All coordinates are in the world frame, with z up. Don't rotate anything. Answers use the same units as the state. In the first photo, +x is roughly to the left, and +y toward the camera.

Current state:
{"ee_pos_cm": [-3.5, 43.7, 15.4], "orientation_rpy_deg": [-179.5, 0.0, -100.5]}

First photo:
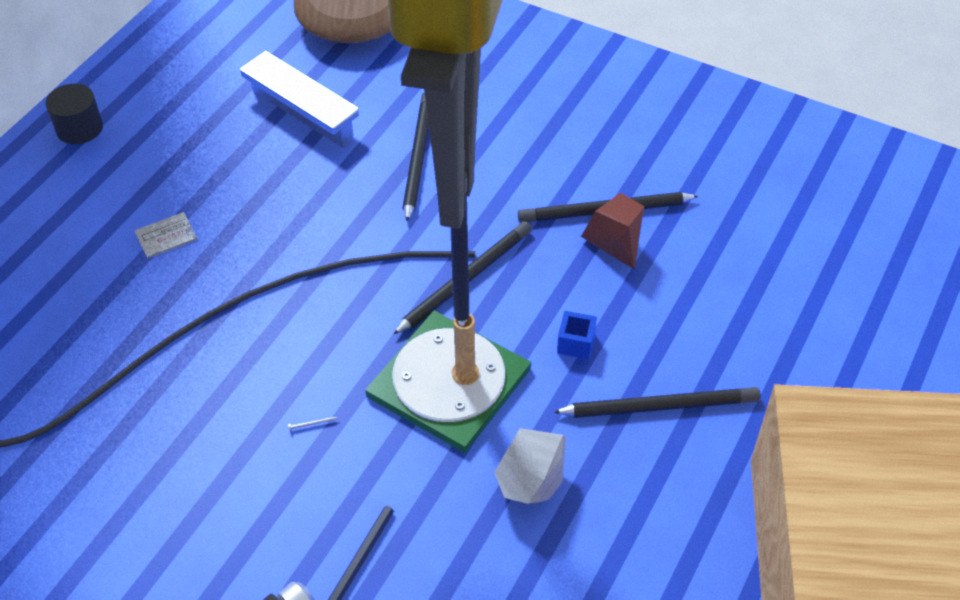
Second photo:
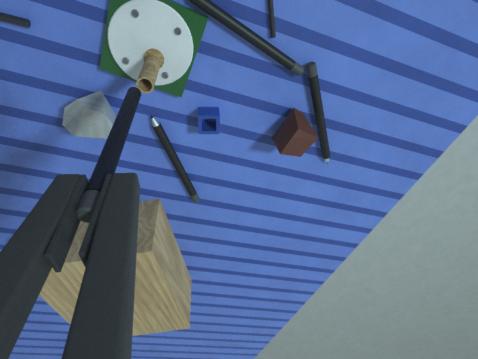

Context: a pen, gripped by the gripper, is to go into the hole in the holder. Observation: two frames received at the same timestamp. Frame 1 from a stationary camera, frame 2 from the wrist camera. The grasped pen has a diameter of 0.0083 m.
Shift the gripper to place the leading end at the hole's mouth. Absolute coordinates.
[-3.6, 43.2, 15.3]
